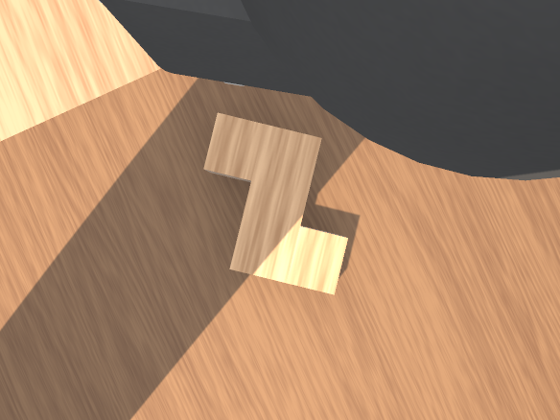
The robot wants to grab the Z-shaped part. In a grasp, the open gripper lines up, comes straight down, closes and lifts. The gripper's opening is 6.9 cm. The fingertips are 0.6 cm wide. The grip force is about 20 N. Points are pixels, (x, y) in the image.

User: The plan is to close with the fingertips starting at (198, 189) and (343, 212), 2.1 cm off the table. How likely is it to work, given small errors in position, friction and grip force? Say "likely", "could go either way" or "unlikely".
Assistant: could go either way
